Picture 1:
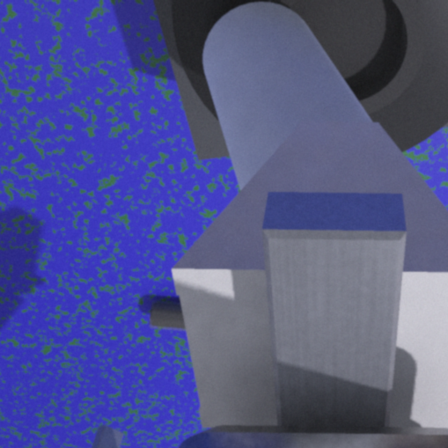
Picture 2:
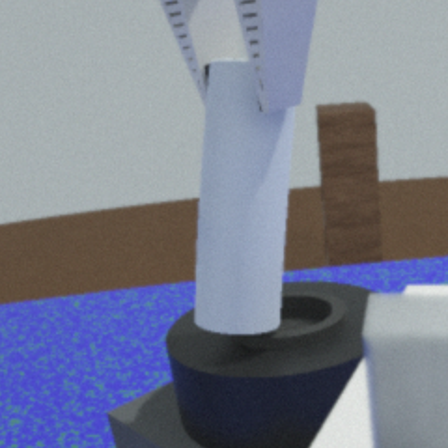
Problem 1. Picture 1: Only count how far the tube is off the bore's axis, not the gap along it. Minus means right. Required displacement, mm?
-25.4 mm
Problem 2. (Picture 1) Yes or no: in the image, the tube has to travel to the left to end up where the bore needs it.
No
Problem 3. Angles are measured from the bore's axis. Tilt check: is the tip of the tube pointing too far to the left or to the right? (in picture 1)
left
